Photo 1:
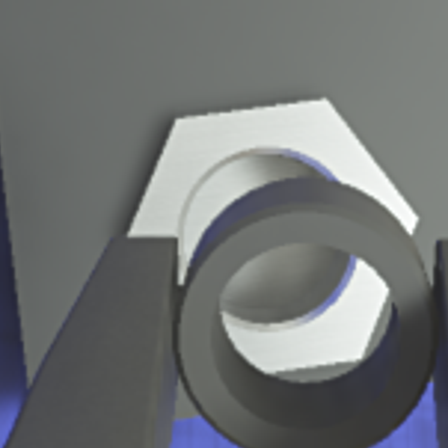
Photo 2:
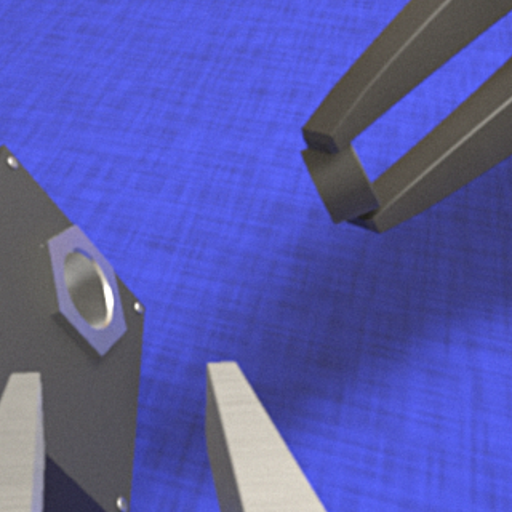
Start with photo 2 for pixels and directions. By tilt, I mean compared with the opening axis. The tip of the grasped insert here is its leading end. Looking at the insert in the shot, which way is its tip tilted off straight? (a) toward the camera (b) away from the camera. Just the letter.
a

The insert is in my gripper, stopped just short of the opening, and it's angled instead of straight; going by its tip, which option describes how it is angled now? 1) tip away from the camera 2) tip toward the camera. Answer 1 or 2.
2

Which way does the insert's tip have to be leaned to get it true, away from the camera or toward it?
Away

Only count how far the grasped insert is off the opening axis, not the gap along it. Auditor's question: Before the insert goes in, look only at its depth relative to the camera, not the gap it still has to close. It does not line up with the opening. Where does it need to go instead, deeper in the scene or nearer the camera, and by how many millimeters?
Nearer the camera, 1 mm
